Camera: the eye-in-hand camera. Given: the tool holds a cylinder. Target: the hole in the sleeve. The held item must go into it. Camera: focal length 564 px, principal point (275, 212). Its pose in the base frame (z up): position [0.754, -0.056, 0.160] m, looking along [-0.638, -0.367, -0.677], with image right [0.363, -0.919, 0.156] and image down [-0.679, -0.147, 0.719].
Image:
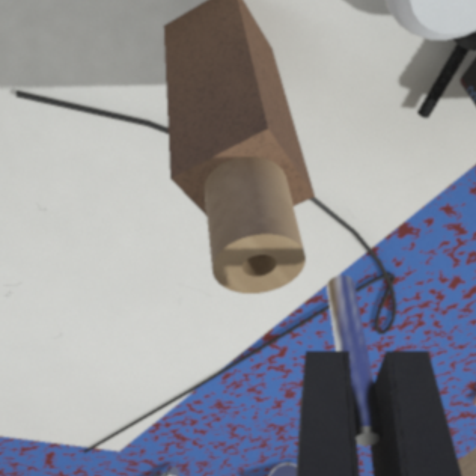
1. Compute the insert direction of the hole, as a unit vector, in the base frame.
[0.00, 0.00, -1.00]
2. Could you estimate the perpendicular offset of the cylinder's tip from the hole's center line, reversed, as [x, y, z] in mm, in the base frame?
[-6.1, 13.6, 0.0]
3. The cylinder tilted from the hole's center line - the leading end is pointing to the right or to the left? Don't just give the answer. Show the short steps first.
Leading end at (339, 281)
30 mm back along its center line: (364, 426)
If it were straight, that would be at (383, 433)
The difference has a component of 18.0 px to the left
At about 6.37 px/mm, that's 18.0 / 6.37 = 2.8 mm
Its back end leans asin(2.8 / 30) = 5° that way, so its leading end points to the right
Answer: right
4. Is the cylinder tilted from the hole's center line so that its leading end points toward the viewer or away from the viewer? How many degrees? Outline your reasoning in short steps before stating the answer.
If it were straight, the cylinder would be seen about 56° from end-on
It's seen about 49° from end-on
Its back end leans 56 - 49 = 7° toward the viewer, so its leading end points away from the viewer
Answer: away, 7°
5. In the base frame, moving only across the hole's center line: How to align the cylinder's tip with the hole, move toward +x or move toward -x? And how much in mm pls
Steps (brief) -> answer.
Move to the right ≈ -14.8 mm, along [0.52, -0.86, 0.00]
Move away from the viewer ≈ -1.8 mm, along [-0.86, -0.52, 0.00]
x: -14.8 × 0.52 + -1.8 × -0.86 = -6.1 mm
Answer: -x, 6.1 mm
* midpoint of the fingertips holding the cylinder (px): (358, 379)
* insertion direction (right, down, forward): [-0.16, -0.72, 0.68]
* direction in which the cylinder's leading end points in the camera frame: [-0.04, -0.65, 0.76]
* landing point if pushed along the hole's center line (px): (332, 254)
